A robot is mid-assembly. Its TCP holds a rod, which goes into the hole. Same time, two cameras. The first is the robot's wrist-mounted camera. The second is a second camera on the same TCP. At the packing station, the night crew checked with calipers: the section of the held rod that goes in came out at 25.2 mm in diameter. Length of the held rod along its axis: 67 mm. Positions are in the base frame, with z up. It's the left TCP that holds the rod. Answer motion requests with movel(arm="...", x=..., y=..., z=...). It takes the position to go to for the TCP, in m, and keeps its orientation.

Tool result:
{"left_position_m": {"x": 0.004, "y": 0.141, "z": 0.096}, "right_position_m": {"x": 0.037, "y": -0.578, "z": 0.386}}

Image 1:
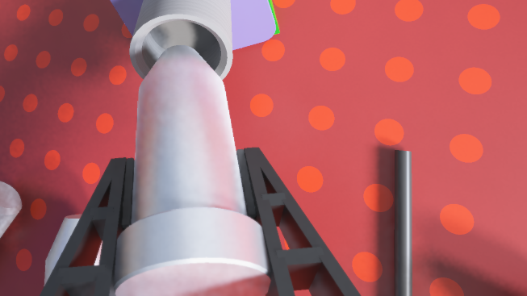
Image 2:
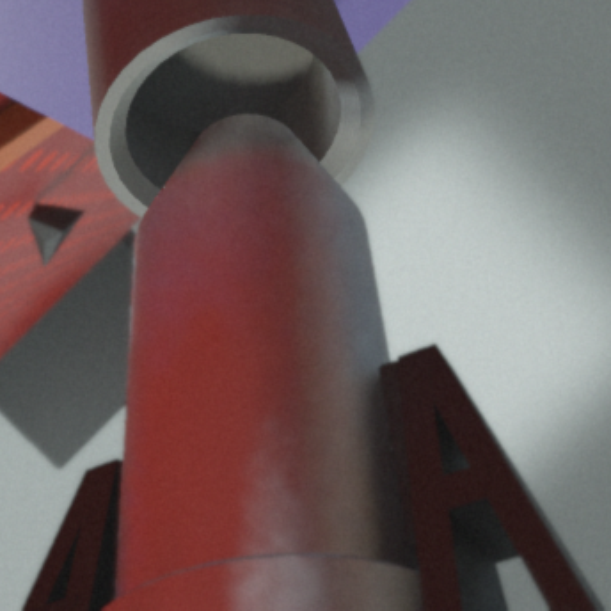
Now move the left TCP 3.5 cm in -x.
movel(arm="left", x=-0.031, y=0.141, z=0.096)
